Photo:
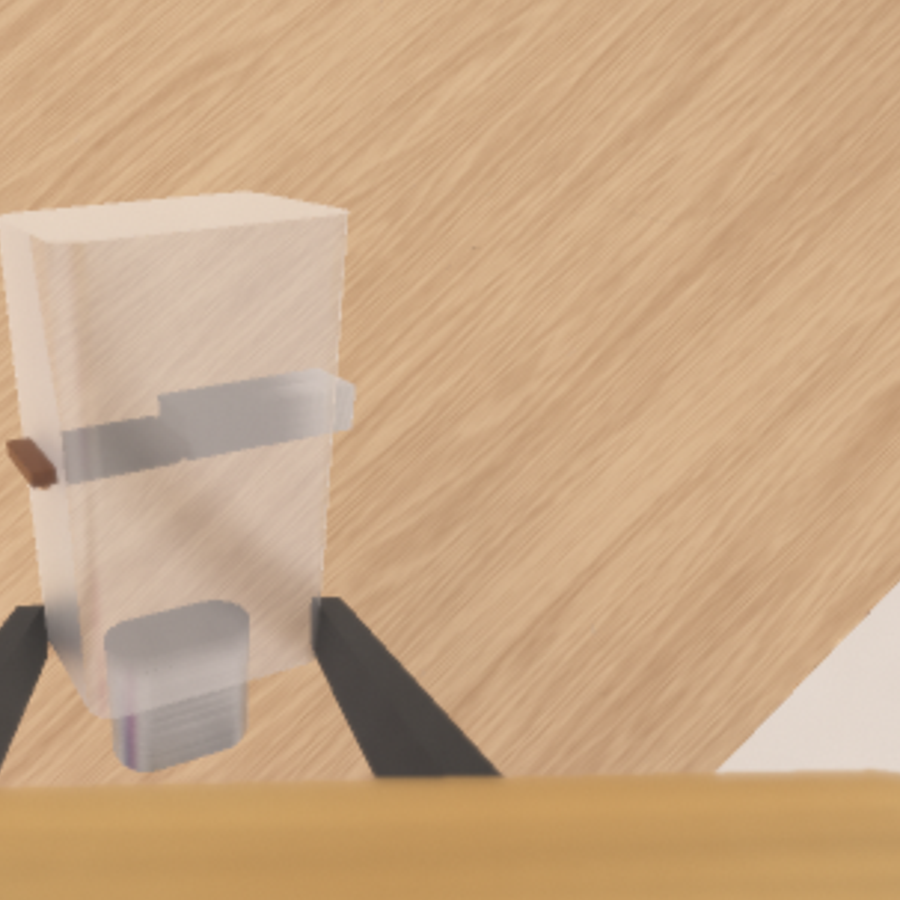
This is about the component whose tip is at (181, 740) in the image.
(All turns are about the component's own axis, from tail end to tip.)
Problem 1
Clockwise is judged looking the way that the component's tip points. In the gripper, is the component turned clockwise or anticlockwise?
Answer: anticlockwise

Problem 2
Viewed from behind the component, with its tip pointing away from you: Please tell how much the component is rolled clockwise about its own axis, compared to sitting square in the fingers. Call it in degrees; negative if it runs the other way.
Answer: -23

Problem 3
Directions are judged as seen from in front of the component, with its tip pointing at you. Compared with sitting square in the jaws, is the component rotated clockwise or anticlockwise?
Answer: clockwise

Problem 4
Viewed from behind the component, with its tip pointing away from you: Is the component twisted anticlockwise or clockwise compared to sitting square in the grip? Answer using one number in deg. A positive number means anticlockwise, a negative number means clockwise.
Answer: 23
